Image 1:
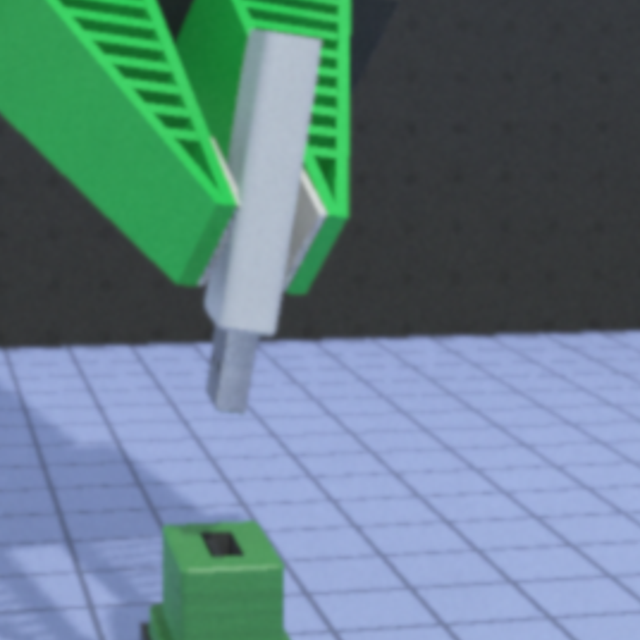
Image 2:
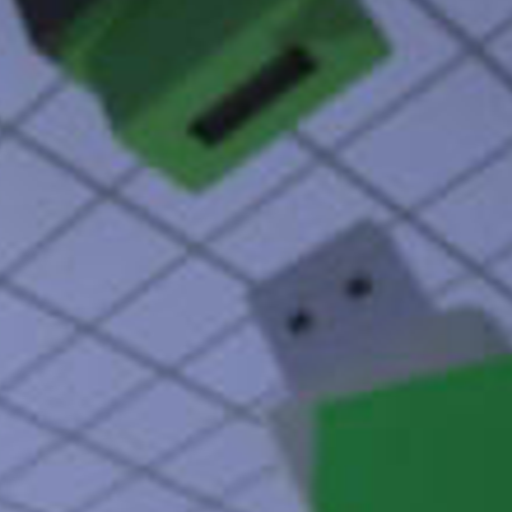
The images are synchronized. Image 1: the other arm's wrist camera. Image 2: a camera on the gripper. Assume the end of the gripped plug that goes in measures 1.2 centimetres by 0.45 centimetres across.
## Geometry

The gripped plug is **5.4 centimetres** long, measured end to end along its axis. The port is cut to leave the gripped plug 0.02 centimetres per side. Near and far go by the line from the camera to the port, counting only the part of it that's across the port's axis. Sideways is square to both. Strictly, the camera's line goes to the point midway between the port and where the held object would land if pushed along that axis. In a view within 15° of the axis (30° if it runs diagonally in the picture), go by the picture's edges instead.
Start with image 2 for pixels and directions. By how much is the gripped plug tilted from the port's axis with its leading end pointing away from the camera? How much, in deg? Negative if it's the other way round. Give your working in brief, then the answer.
If it were straight, the gripped plug would be seen about 53° from end-on
It's seen about 61° from end-on
Its rear end leans 61 - 53 = 8° away from the camera, so its leading end points towards the camera
So: -8

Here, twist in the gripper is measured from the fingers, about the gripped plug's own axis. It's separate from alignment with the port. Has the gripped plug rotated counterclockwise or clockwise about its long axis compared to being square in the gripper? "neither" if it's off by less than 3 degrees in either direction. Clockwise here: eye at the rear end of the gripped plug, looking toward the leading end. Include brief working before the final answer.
Across its leading end, its midline runs from (251, 299) to (378, 221)
Square in the fingers, that would run from (266, 303) to (364, 216)
So it's rolled about 20° clockwise
So: Clockwise

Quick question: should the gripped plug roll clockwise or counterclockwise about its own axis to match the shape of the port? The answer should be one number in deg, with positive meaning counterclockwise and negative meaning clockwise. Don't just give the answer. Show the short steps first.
Across its leading end, its midline runs from (251, 299) to (378, 221)
Matched to the port, that would run from (252, 300) to (378, 221)
So it's rolled about 1° clockwise
So: 1
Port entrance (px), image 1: (221, 543)
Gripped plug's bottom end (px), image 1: (225, 403)
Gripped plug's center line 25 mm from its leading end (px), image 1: (252, 232)
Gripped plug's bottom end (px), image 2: (313, 261)
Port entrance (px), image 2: (251, 98)
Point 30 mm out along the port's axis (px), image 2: (368, 322)
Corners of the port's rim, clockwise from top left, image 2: (181, 128), (295, 41), (323, 65), (210, 150)
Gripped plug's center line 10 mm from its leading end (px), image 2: (362, 351)
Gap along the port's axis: 21.3 mm
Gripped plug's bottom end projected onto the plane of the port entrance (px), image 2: (236, 109)
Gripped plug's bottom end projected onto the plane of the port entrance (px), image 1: (223, 547)
